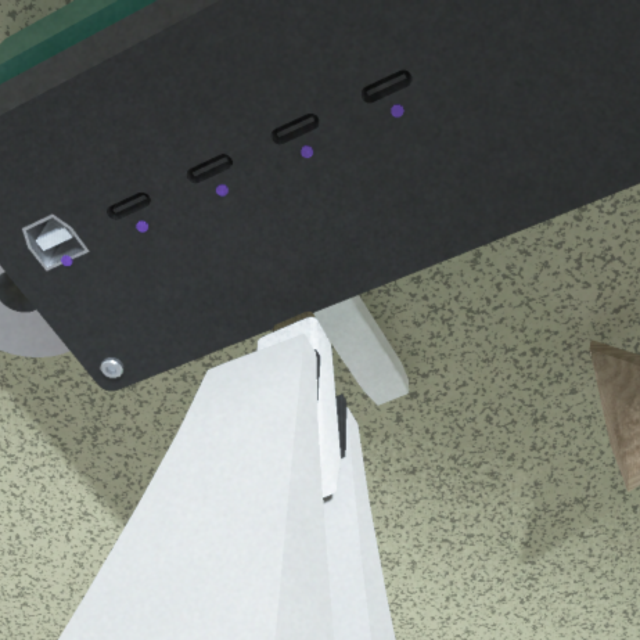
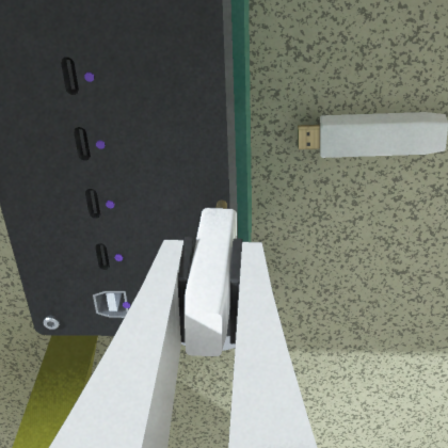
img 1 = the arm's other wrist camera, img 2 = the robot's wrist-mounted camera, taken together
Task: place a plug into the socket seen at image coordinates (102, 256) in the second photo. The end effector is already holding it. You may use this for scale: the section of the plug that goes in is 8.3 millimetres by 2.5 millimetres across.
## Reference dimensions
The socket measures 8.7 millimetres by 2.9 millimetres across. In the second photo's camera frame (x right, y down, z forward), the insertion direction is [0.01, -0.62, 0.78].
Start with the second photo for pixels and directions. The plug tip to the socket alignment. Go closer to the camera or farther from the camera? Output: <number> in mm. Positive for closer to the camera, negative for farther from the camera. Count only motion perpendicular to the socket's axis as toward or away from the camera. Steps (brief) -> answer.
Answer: The second photo: tip at [221, 215], socket at [102, 256]
The first photo: tip at [294, 322], socket at [128, 206]
Let g be the gap along the axis, d the offset away from the second photo's camera, and s the offset to the right in the second photo
s ≈ 26.3 mm
In the second photo it looks -17.5 mm out along the axis: 0.65 g + 0.76 d - 0.08 s = -17.5
In the first photo it looks 35.0 mm across the axis (right is positive): -0.75 d + 0.66 s = 35.0
Solving: g = 3.8 mm, d = -23.5 mm
Answer: -23.5

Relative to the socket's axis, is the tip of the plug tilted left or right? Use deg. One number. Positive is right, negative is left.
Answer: 2

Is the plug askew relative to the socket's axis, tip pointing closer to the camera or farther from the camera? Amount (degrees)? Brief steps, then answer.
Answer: Tip at [221, 215]
30 mm back along its center line: [210, 286]
If it were straight, that would be at [213, 299]
The difference has a component of 11.8 px closer to the camera
At about 3.72 px/mm, that's 11.8 / 3.72 = 3.2 mm
Its back end leans asin(3.2 / 30) = 6° that way, so its tip points farther from the camera
Answer: farther, 6°

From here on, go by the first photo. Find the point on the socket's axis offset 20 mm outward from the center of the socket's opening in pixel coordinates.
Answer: [100, 265]

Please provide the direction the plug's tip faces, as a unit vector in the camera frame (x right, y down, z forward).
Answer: [-0.06, -0.56, 0.83]

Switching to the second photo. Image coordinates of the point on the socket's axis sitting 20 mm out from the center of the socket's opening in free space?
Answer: [86, 310]

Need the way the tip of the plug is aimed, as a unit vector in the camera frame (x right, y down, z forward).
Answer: [0.02, -0.53, 0.85]

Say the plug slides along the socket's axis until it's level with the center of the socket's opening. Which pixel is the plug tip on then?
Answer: [222, 206]

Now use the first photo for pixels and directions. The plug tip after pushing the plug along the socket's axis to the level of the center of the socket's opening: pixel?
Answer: [295, 311]
